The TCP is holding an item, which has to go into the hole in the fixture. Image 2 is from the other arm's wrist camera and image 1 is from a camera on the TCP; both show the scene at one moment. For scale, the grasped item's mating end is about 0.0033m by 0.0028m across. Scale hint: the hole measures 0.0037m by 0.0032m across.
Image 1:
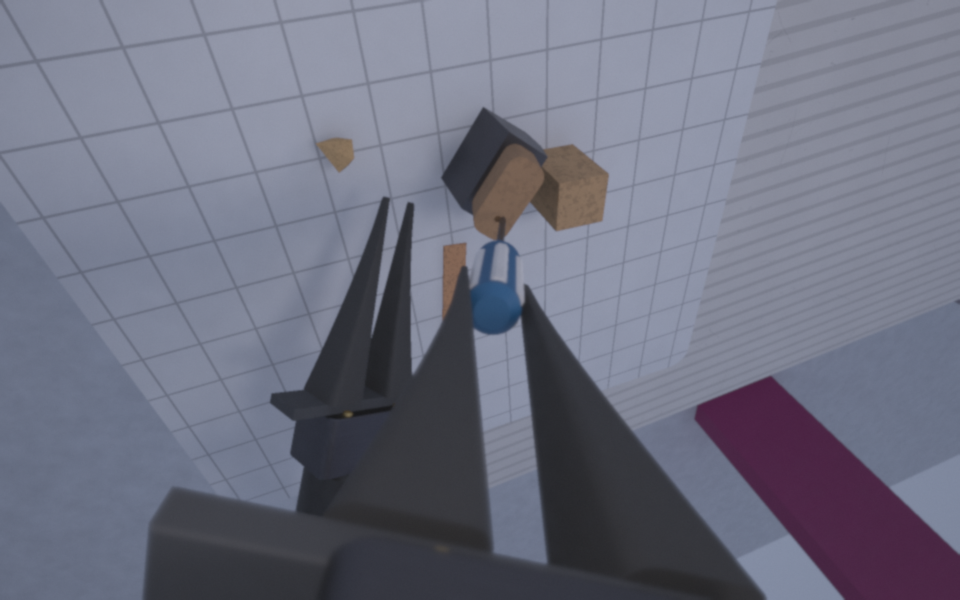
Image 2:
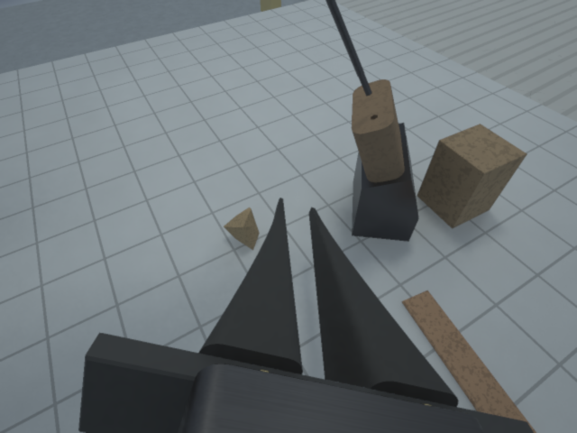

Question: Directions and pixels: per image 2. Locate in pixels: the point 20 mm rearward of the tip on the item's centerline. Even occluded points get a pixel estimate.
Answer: (352, 52)
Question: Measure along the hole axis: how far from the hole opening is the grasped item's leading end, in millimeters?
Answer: 9.8 mm
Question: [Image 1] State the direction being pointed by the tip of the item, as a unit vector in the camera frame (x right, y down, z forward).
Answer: [0.07, -0.36, 0.93]
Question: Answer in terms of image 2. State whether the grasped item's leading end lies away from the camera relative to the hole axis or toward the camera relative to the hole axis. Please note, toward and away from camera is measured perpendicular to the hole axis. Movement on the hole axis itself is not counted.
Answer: away
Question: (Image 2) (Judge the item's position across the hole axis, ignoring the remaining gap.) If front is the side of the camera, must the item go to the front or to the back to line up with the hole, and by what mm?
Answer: To the front, 3.6 mm.
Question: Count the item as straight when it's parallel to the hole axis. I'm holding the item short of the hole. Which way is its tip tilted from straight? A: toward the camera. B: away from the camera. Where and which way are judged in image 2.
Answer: A
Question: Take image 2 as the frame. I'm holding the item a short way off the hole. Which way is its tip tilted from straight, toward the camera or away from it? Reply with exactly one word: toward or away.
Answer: toward
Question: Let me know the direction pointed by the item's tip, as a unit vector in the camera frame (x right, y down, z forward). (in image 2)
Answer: [0.50, 0.63, 0.59]
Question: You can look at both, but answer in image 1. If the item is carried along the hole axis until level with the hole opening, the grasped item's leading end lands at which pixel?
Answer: (501, 213)
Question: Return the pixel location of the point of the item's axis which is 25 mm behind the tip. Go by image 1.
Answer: (501, 232)
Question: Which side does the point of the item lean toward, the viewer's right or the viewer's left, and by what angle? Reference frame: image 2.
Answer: The viewer's right, 7°
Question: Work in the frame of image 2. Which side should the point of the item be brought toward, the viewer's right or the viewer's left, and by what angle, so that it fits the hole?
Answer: The viewer's left, 7°
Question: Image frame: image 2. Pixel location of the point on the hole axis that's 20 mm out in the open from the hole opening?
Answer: (364, 77)
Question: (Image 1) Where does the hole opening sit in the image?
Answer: (497, 219)
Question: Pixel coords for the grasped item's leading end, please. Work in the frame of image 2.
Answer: (369, 94)
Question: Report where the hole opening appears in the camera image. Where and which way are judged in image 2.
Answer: (374, 117)
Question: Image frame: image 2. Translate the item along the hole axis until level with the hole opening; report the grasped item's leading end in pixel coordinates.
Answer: (373, 112)
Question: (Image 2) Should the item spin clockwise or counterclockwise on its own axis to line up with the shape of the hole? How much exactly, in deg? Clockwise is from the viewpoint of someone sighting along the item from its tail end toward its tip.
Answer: Unclear from this view: somewhere between 31° clockwise and 6° counterclockwise. I'd look again from closer, or from another side.
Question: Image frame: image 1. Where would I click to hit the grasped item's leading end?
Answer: (502, 219)
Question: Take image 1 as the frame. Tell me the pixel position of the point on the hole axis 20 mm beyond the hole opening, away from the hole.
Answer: (500, 233)
